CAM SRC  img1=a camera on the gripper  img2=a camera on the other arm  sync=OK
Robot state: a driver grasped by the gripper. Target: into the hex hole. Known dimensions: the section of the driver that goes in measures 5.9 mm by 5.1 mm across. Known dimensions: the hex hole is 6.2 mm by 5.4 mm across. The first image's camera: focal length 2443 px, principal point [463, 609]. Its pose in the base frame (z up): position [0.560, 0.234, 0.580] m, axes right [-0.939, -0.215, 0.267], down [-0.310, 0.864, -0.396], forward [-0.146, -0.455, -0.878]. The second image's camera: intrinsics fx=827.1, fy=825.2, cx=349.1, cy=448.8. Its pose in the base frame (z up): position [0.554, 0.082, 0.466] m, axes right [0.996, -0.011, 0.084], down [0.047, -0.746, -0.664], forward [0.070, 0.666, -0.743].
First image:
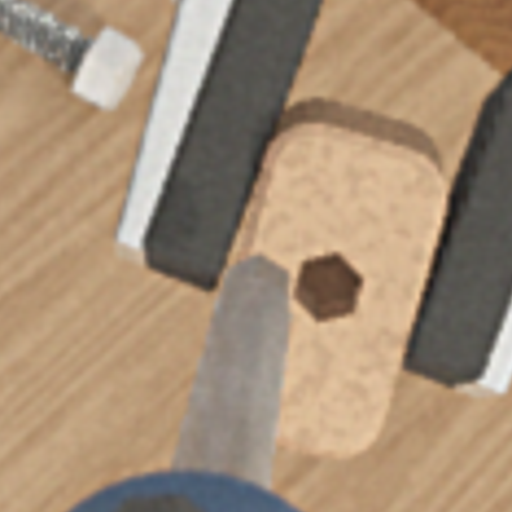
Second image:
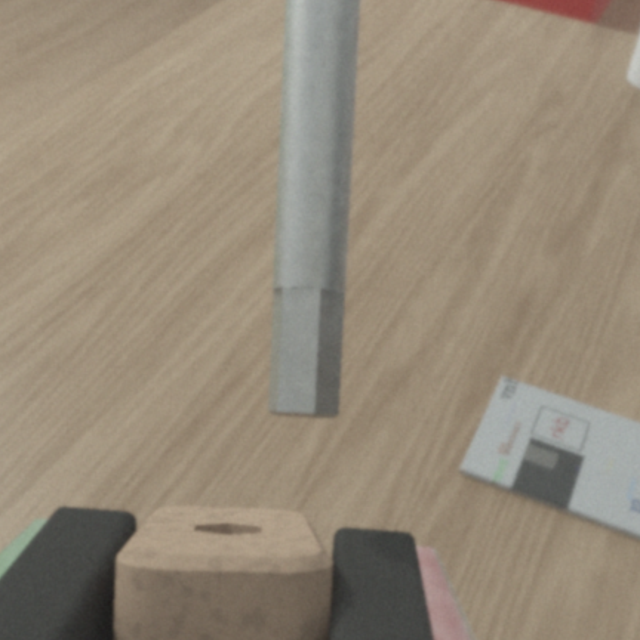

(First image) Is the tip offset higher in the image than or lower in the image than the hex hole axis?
Higher
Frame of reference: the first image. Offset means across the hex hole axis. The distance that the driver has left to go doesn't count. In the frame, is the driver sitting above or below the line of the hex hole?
Above
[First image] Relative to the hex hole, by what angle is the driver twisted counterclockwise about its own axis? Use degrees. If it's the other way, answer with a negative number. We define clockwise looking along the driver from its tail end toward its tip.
13
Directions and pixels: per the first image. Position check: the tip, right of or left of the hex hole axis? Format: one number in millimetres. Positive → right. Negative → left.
-5.3
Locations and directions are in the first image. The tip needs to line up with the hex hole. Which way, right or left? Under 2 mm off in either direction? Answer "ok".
Right
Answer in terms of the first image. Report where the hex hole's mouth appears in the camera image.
[328, 287]
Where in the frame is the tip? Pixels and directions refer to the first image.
[258, 288]
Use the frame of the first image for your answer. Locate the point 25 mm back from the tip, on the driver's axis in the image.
[242, 365]
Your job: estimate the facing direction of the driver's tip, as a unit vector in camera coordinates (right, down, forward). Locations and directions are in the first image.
[-0.04, -0.33, 0.94]
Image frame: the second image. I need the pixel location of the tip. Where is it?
[303, 416]
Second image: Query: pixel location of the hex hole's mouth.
[228, 528]
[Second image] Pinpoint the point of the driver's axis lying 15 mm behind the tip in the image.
[312, 229]
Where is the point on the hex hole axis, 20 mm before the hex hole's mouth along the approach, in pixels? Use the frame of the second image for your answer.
[238, 280]
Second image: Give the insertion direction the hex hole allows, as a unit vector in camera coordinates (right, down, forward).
[-0.05, 1.00, 0.05]
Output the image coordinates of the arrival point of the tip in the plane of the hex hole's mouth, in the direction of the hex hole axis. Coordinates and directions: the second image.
[297, 531]
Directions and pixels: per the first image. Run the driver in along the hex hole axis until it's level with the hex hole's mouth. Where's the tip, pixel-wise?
[263, 264]
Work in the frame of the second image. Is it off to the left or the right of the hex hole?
right
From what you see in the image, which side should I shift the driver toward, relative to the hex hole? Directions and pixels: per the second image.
The left
